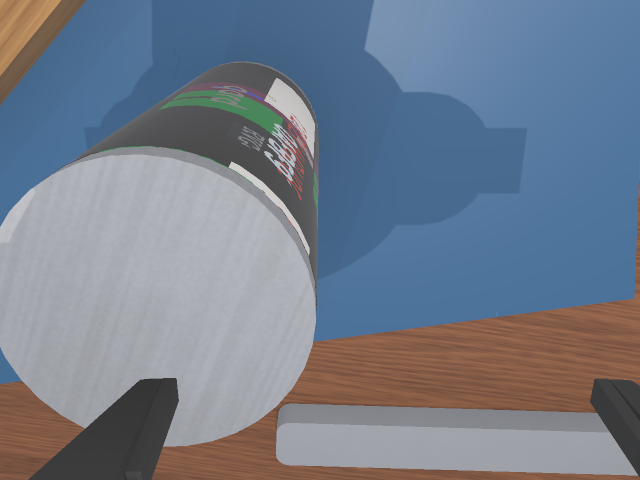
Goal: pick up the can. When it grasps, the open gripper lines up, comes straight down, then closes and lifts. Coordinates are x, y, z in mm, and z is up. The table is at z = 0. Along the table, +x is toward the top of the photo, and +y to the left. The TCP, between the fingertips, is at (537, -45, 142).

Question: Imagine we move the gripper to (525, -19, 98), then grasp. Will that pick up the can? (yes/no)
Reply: no
